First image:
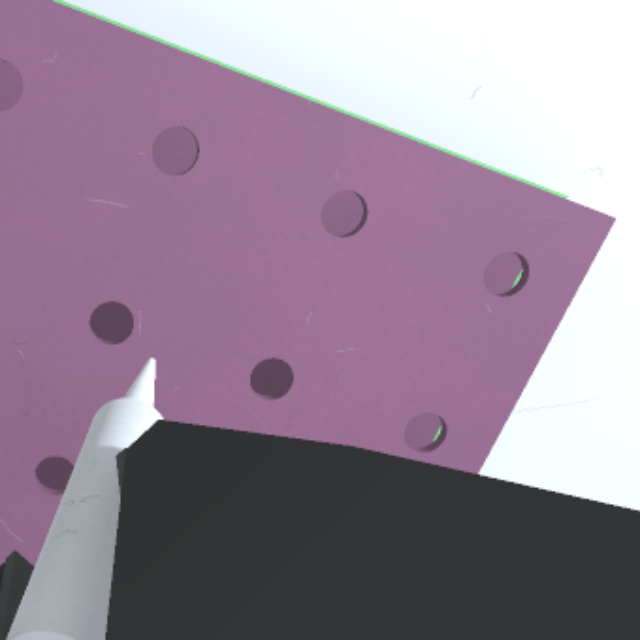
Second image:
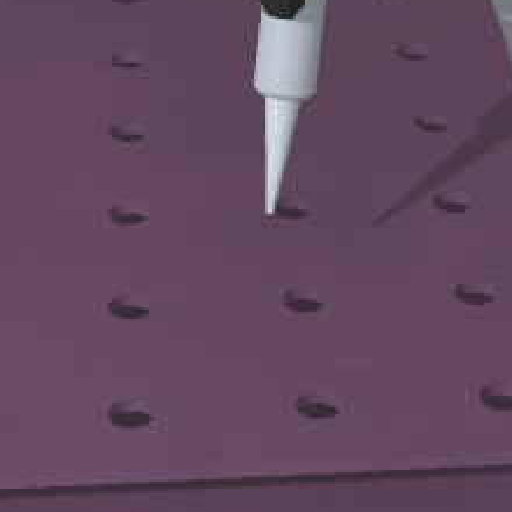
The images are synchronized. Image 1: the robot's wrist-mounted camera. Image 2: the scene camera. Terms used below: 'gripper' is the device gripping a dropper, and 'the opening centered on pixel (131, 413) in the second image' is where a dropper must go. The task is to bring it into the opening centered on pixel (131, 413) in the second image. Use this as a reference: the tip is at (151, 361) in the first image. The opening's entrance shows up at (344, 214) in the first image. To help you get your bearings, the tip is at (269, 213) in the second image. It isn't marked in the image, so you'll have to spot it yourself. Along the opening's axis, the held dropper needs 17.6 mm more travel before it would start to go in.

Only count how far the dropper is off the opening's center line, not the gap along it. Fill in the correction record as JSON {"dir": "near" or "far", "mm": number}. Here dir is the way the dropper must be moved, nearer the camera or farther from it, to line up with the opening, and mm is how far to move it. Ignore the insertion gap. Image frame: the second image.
{"dir": "near", "mm": 30.3}
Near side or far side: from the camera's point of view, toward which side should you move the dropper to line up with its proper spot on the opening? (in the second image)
Near side
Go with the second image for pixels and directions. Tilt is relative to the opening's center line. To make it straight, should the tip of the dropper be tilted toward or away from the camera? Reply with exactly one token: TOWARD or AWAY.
AWAY
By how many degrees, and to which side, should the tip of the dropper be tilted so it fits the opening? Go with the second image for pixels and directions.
7° to the right
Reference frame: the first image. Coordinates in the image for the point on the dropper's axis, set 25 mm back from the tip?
(124, 445)
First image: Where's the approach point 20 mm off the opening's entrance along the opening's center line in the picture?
(384, 227)
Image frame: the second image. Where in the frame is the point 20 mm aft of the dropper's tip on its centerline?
(283, 96)
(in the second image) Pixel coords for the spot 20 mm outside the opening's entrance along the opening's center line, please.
(126, 309)
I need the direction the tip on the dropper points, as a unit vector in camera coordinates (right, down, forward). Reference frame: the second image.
[-0.12, 0.95, 0.28]
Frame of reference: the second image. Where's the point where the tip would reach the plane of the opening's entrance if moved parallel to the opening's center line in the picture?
(270, 300)
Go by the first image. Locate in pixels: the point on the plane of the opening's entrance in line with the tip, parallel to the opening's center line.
(143, 335)
